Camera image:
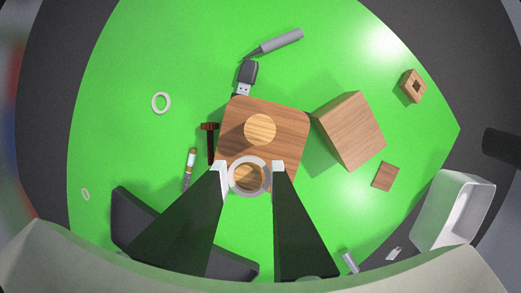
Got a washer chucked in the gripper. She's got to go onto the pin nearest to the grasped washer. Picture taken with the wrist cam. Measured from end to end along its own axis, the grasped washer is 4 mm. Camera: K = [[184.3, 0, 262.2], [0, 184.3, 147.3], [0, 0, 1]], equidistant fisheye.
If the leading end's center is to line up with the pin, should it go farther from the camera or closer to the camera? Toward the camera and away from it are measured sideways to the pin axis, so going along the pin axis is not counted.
Farther

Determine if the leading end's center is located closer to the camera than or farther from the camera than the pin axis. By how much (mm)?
Closer, 3.6 mm

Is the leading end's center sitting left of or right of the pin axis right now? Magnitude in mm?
Right, 0.8 mm

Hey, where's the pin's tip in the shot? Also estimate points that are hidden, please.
(246, 179)

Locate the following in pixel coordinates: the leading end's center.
(249, 175)

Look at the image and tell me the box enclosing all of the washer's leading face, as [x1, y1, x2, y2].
[228, 155, 270, 195]

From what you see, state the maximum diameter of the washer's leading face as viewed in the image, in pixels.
42 px

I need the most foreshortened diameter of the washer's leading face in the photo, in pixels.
40 px

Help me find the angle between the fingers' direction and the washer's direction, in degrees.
10°

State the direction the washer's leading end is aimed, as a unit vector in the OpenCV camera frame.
[0.02, -0.16, 0.99]

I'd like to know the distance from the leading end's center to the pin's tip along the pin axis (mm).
2.1 mm

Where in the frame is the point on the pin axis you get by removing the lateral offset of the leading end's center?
(246, 180)

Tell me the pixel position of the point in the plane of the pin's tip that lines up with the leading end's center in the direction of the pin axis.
(249, 174)

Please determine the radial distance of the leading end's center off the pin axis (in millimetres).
3.6 mm
